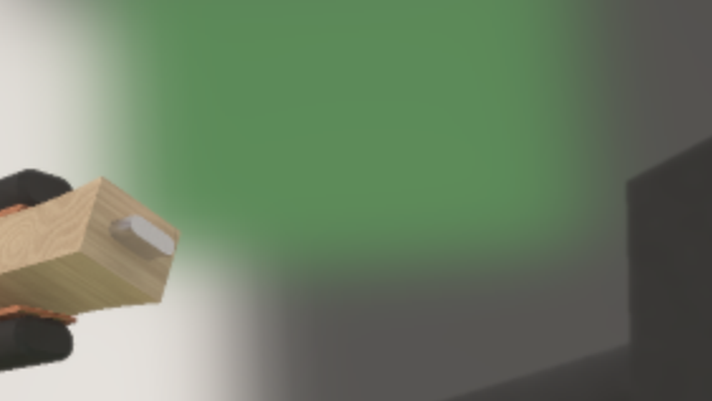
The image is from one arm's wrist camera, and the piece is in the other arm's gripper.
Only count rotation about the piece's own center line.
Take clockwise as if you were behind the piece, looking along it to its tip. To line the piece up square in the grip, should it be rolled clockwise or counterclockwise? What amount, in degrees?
18 degrees clockwise
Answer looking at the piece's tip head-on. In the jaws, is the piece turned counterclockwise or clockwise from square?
clockwise
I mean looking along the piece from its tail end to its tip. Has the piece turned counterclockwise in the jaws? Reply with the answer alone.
yes
